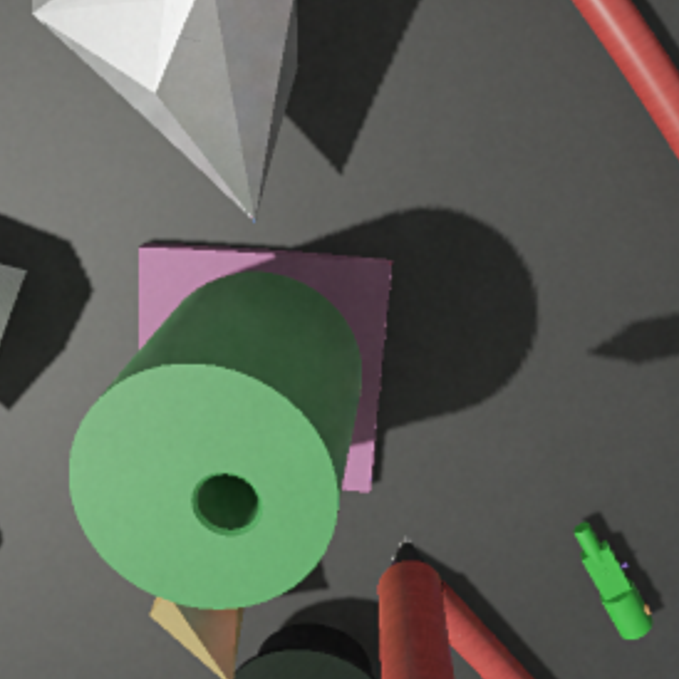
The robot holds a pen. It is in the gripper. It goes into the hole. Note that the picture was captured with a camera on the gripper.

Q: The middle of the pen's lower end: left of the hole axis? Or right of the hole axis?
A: right
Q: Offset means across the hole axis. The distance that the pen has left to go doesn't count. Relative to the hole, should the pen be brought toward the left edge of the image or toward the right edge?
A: It should be brought toward the left edge.
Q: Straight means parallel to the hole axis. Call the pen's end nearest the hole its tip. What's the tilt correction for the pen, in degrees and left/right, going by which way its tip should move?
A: 4° right
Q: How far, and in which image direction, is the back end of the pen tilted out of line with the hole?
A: 4° to the right
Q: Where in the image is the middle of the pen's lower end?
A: x=405, y=538
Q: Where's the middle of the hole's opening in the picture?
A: x=227, y=504
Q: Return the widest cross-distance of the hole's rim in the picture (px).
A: 64
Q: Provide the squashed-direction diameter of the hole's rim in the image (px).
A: 55
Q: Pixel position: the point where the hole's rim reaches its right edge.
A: x=258, y=511
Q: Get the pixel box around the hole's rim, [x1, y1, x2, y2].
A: [196, 476, 258, 532]
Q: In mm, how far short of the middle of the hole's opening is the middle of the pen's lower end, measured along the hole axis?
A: 1 mm
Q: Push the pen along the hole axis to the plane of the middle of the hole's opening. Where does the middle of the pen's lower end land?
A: x=405, y=536
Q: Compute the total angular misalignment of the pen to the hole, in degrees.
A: 4
